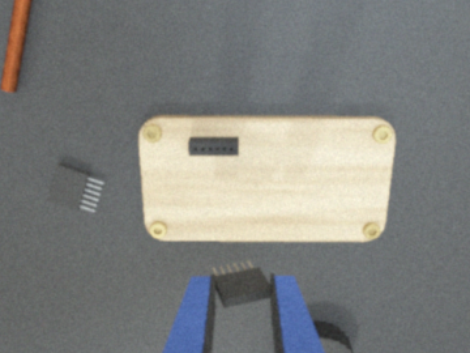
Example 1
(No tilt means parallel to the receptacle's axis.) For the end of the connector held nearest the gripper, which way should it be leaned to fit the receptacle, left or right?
left
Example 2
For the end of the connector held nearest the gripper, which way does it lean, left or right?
right
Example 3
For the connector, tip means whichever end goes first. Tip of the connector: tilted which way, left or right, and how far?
19° to the left
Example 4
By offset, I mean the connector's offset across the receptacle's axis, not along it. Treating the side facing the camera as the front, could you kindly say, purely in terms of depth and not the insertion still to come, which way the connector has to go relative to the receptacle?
Toward the front
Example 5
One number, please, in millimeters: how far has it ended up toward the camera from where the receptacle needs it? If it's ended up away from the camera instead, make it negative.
-36.8 mm
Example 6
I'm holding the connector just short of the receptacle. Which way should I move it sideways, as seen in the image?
Left.
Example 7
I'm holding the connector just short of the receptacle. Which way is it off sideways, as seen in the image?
Right.
